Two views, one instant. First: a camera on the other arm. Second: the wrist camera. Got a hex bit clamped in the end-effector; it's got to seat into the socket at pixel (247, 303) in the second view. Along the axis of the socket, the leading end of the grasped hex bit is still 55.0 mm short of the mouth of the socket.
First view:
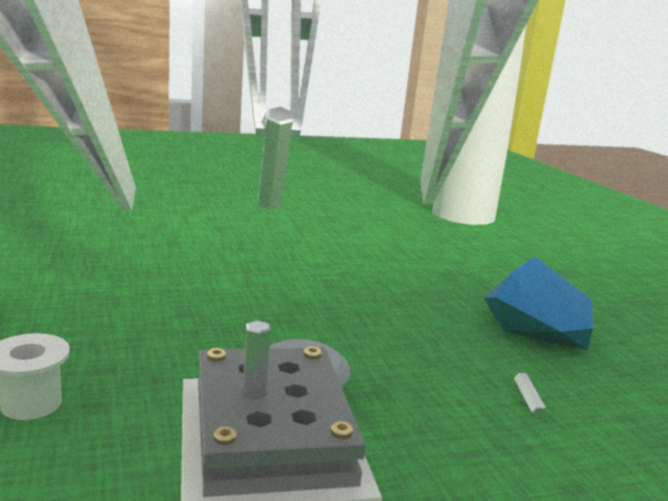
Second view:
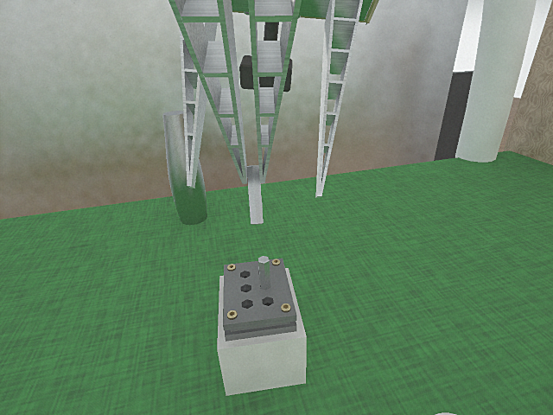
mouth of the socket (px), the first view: (289, 367)
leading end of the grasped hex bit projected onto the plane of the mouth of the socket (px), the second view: (263, 300)
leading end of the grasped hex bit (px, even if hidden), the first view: (269, 202)
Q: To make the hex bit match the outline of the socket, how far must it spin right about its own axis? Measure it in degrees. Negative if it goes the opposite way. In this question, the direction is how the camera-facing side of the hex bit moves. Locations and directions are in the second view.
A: 6
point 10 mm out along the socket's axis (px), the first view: (291, 339)
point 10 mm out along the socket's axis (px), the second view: (245, 291)
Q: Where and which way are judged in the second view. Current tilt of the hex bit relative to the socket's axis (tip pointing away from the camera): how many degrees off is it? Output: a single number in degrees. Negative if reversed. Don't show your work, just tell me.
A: -28
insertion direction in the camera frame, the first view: [-0.09, 0.93, 0.34]
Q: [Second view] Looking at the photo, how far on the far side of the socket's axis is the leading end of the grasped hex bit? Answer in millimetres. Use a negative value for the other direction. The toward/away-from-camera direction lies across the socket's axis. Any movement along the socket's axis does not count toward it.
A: 1.3
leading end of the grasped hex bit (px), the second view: (257, 224)
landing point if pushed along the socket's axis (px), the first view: (258, 370)
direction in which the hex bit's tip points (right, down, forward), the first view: [-0.15, 0.66, 0.74]
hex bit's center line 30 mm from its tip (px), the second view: (253, 167)
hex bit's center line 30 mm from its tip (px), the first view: (279, 117)
